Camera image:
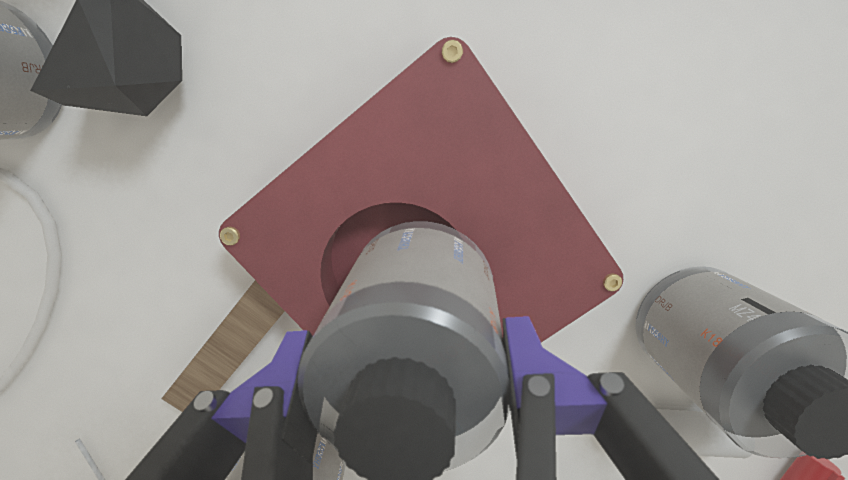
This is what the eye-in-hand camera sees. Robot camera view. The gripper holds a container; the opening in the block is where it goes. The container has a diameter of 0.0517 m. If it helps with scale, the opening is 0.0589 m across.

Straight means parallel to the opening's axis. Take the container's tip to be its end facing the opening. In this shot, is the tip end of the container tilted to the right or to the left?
It's tilted to the right.
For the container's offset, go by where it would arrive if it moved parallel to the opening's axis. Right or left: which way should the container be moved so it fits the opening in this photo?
left
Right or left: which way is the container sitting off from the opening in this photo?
right
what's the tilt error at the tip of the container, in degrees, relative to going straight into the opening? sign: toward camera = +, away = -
+6°
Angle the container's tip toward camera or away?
away
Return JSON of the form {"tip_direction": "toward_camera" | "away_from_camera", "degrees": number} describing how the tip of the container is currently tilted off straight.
{"tip_direction": "toward_camera", "degrees": 6}
